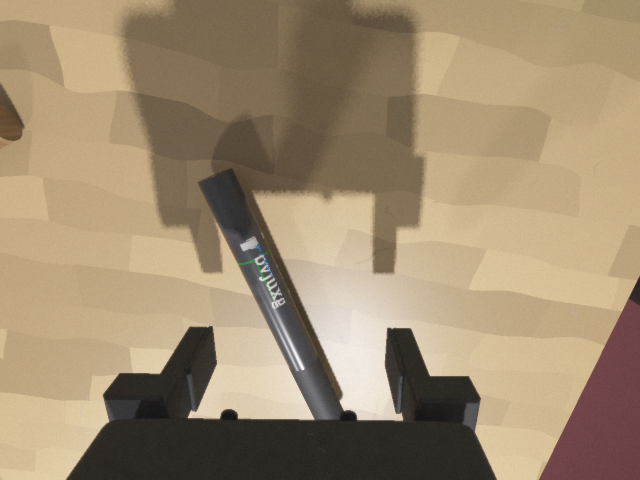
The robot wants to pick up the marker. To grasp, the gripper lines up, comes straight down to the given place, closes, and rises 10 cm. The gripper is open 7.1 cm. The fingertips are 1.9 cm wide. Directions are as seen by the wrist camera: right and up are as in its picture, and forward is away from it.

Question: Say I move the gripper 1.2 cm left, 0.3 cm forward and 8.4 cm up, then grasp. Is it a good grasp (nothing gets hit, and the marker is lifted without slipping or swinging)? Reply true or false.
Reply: false

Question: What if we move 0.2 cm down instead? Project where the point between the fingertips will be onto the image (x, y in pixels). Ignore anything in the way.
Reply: (300, 351)
